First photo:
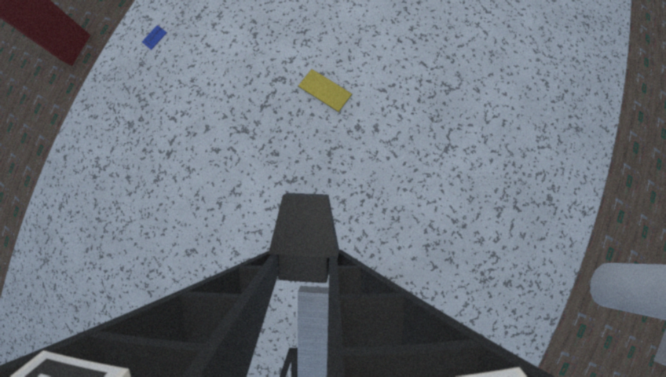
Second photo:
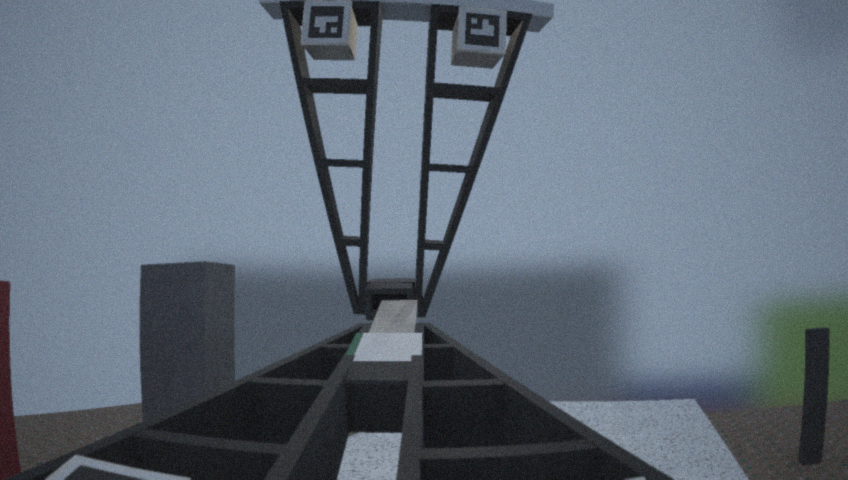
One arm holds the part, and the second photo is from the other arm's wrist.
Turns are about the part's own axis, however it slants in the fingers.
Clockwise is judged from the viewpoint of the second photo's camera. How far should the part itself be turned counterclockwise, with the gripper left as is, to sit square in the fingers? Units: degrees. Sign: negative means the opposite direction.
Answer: -4
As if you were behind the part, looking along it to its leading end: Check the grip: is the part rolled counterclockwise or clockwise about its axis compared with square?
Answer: Clockwise
